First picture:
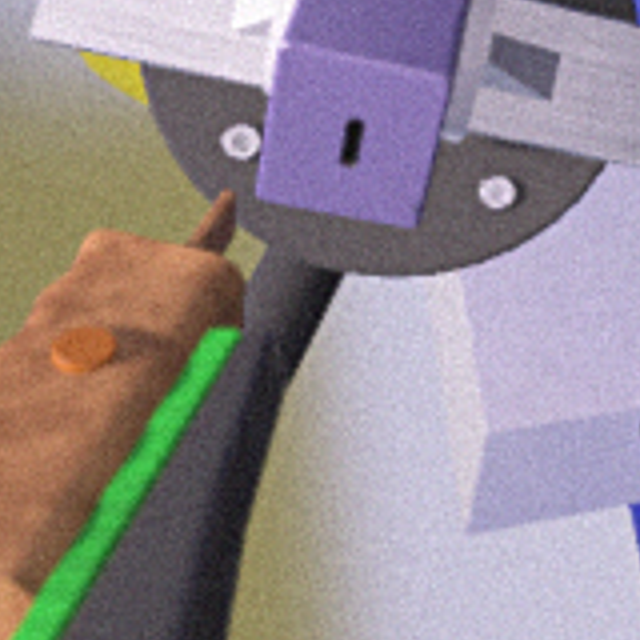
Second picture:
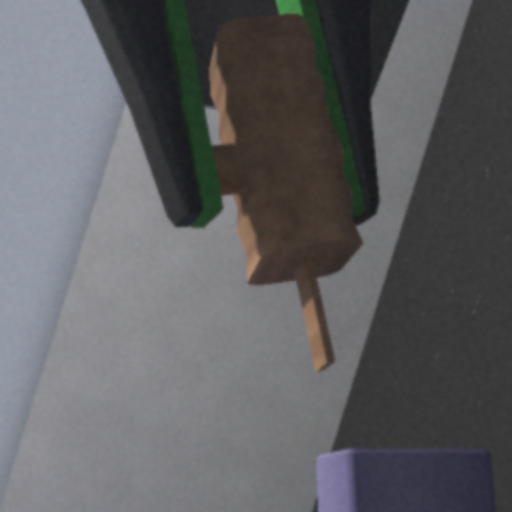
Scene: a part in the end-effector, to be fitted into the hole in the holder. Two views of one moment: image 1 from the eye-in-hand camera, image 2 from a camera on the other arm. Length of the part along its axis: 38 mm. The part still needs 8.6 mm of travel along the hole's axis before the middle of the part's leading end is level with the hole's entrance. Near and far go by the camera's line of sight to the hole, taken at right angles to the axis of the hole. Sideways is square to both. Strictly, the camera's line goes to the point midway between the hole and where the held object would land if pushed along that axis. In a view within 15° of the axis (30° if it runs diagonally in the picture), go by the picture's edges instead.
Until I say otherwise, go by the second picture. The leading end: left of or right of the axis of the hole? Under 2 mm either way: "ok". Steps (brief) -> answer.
Leading end at (325, 366), hole at (395, 452)
Gap along the axis ≈ 8.6 mm
Pushed straight in, it lands at (329, 451)
Its miss has a component of 65.9 px left
Scale that way ≈ 10.04 px/mm
Offset = 65.9 / 10.04 = 6.6 mm
Final answer: left
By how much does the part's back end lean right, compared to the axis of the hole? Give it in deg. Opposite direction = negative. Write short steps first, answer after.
Leading end at (325, 366)
30 mm back along its center line: (269, 109)
If it were straight, that would be at (312, 100)
The difference has a component of 44.0 px left
At about 8.97 px/mm, that's 44.0 / 8.97 = 4.9 mm
Its back end leans asin(4.9 / 30) = 9° that way, so its leading end points right
Final answer: -9
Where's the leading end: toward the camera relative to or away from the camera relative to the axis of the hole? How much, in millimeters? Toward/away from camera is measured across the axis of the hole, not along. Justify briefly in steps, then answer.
The second picture: leading end at (325, 366), hole at (395, 452)
The first picture: leading end at (229, 214), hole at (352, 143)
Let g be the gap along the axis, d the offset away from the second picture's camera, and s the offset to the right in the second picture
s ≈ -6.6 mm
In the second picture it looks 8.7 mm out along the axis: 1.0 g - 0.04 d = 8.7
In the first picture it looks 7.7 mm out along the axis: 0.66 g - 0.75 d + 0.12 s = 7.7
Solving: g = 8.5 mm, d = -3.8 mm
Final answer: 3.8 mm toward
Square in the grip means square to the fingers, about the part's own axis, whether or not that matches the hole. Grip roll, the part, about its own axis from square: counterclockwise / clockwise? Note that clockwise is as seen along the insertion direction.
clockwise
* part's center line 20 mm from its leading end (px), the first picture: (104, 394)
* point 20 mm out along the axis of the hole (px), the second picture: (382, 265)
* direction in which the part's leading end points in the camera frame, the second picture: [0.16, 0.95, -0.28]
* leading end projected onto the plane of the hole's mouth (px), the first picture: (255, 144)
